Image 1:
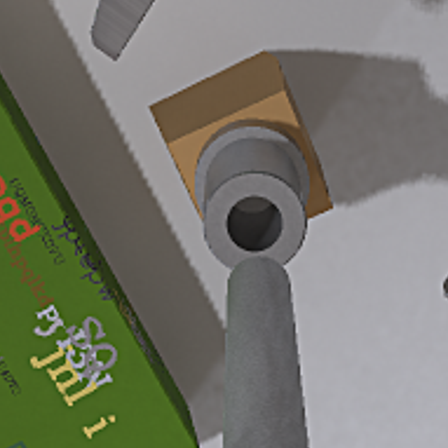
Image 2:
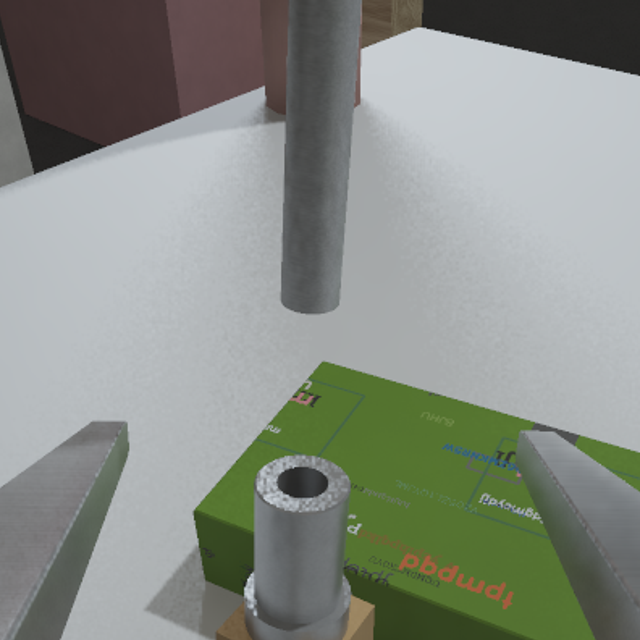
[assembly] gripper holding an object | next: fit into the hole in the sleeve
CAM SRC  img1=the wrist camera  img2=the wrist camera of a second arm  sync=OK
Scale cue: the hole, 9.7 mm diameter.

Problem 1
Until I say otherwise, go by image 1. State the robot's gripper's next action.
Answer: It's lined up and straight, so guide it straight in.
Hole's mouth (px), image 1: (254, 224)
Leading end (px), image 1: (258, 287)
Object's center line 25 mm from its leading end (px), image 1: (261, 342)
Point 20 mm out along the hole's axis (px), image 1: (256, 255)
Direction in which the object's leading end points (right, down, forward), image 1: [-0.01, -0.46, 0.89]
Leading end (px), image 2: (310, 301)
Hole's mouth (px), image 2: (302, 482)
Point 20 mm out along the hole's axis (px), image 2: (306, 391)
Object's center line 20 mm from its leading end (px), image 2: (316, 174)
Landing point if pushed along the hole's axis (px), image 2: (302, 482)
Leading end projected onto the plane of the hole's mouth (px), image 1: (254, 224)
